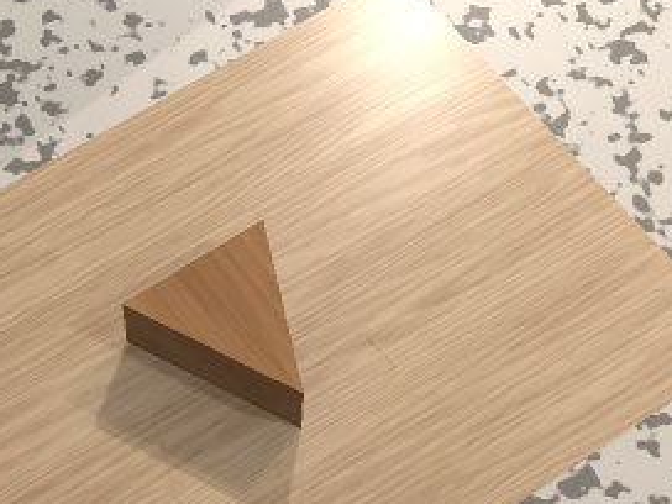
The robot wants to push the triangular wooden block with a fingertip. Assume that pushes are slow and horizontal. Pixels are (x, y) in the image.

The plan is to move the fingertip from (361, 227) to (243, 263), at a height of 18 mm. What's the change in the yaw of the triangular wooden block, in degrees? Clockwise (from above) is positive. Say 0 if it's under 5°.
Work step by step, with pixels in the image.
In the image, it goes mostly left.
The center of mass is at (229, 323). Projected to the push's height, it's at (229, 317).
The push's line passes above the center of mass.
Pushing left, above the center of mass, turns it counterclockwise.
Answer: -23
